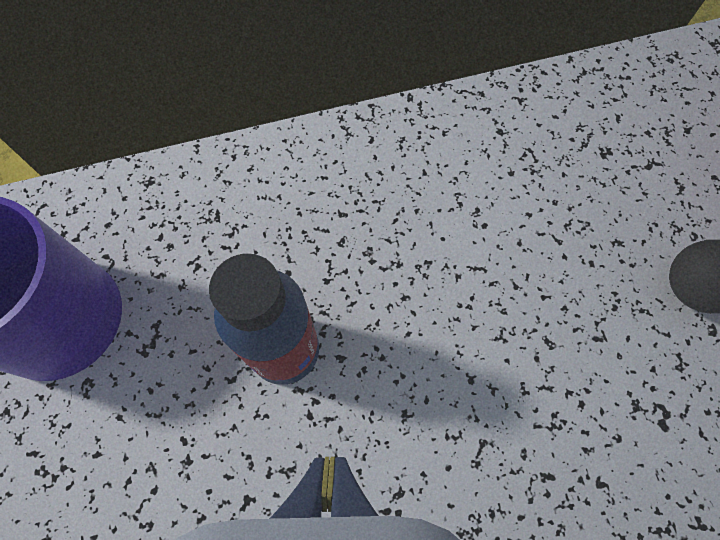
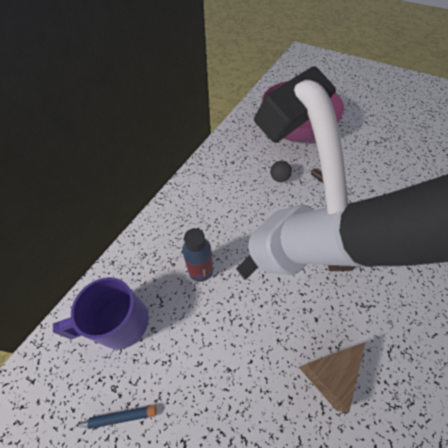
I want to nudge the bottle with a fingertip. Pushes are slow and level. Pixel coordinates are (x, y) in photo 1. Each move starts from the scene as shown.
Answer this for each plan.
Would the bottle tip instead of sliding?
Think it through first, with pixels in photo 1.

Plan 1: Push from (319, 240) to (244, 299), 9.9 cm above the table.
Center of mass: (270, 327)
The push is 9.9 cm up, and the edge of the base is 2.1 cm past the center of mass.
Tipping takes table friction over about 0.2, and most tables have more.
Answer: Yes

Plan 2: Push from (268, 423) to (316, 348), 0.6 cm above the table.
Center of mass: (270, 327)
The push is 0.6 cm up, and the edge of the base is 2.1 cm past the center of mass.
Tipping takes table friction over about 3.5, and most tables have less.
Answer: No
